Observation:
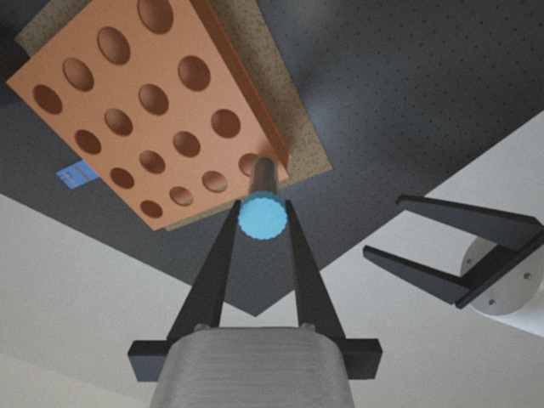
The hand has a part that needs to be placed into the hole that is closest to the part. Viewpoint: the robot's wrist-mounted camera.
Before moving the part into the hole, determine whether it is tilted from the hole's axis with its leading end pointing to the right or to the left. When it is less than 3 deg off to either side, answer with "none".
Left

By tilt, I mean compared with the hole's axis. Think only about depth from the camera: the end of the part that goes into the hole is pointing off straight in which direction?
Away from the camera

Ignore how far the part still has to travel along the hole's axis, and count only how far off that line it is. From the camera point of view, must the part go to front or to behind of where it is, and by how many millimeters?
To behind, 5.7 mm

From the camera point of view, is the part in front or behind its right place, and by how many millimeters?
In front, 5.7 mm
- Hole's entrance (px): [252, 165]
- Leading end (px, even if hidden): [264, 167]
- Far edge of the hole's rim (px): [248, 176]
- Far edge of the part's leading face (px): [261, 177]
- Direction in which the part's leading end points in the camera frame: [-0.01, -0.46, 0.89]
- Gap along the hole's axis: 3.9 mm
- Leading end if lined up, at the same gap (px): [251, 167]
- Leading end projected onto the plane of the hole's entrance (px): [265, 165]
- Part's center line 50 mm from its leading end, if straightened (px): [256, 194]
